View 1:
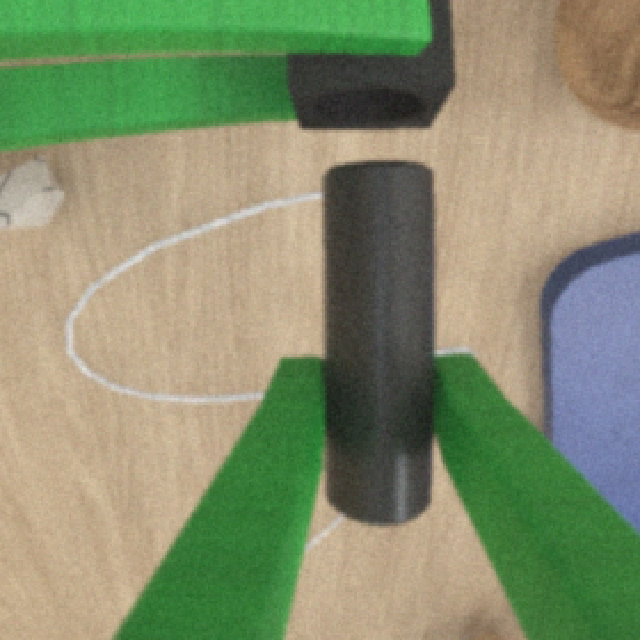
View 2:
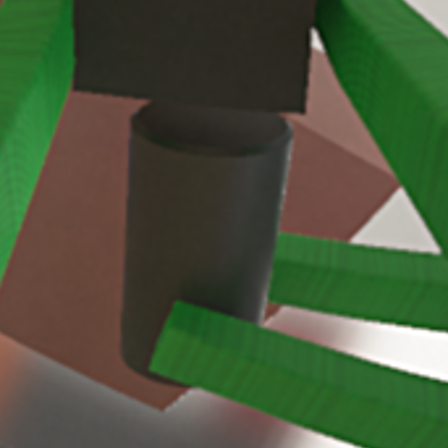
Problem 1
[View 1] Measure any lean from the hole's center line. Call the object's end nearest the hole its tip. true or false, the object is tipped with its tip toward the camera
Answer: true
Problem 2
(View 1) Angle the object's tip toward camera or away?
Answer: away
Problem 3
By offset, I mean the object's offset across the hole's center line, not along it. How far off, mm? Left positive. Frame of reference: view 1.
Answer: -1.5 mm
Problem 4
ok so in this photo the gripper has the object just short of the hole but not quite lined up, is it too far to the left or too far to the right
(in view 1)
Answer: too far to the right
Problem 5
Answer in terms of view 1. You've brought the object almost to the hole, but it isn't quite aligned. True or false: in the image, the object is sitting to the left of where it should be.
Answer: False
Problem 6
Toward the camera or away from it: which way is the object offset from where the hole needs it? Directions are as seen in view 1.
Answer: Toward
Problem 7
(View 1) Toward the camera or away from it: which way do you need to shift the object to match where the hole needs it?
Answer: Away
